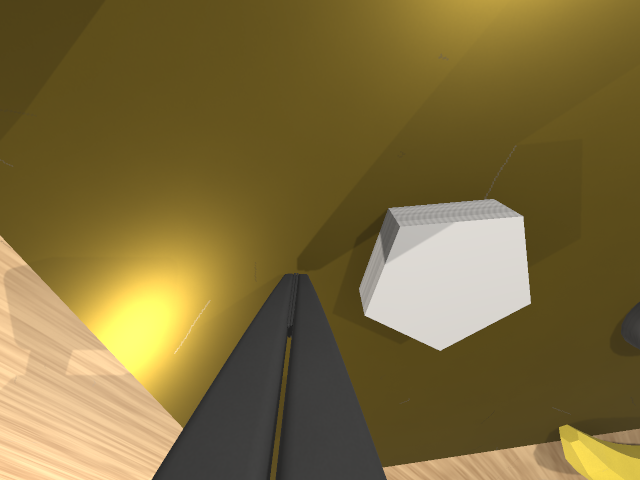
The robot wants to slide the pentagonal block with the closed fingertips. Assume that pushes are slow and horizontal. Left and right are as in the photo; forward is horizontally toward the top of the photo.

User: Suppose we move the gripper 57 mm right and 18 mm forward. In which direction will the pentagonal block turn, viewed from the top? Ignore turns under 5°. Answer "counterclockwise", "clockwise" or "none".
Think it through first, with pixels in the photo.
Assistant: The push goes from (296, 278) to (418, 246).
In the photo, it goes mostly right.
The center of mass is at (441, 275). Projected to the push's height, it's at (436, 268).
The push's line passes above the center of mass.
Pushing right, above the center of mass, turns it clockwise.
Answer: clockwise
